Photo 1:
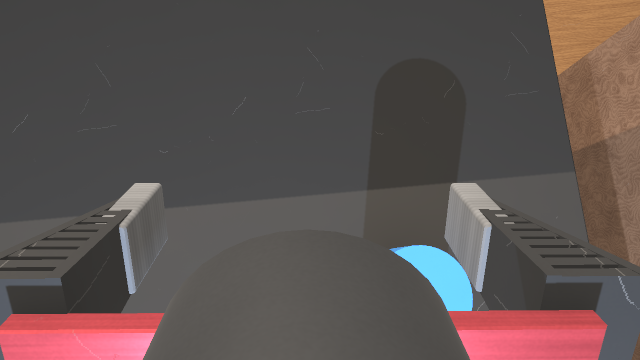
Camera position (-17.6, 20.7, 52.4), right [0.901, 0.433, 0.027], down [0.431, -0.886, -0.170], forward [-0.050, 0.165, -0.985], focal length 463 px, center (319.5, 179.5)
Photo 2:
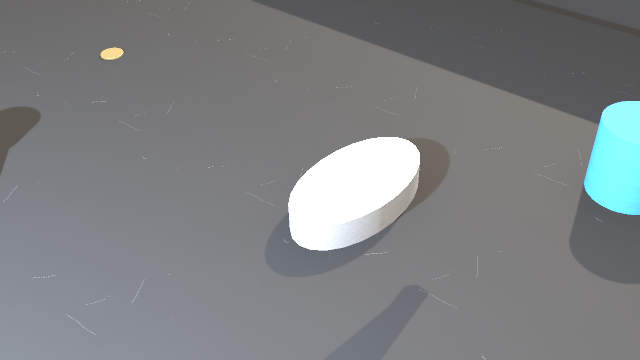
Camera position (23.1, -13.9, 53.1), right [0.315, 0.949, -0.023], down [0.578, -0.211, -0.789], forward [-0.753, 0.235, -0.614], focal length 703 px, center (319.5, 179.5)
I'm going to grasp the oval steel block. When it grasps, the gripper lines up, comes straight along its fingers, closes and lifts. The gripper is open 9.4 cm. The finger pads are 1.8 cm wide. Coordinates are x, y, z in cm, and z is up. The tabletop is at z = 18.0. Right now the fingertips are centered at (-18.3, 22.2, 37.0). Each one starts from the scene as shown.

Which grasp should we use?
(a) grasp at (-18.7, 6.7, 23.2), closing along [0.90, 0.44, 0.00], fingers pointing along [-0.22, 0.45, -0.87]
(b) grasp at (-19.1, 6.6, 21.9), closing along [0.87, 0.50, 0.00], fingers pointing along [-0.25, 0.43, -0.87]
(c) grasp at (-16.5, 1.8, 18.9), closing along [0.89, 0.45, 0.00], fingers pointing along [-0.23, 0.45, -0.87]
(c)

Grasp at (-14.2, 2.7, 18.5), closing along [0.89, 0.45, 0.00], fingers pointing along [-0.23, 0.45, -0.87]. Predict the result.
A finger hits the oval steel block on the way in.

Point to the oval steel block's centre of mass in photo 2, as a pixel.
(356, 190)

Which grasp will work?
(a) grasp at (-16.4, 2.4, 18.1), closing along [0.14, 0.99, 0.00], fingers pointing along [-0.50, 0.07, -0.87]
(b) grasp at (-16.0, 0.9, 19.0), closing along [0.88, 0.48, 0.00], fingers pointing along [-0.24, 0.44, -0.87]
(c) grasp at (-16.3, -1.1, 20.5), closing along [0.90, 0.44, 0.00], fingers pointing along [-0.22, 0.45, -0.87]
(b)

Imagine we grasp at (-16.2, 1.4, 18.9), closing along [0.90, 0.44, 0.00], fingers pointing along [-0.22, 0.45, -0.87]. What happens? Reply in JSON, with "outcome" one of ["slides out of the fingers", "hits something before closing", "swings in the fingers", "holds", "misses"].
{"outcome": "holds"}

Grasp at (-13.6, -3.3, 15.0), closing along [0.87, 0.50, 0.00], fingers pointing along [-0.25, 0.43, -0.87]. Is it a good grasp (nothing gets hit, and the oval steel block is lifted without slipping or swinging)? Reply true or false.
false
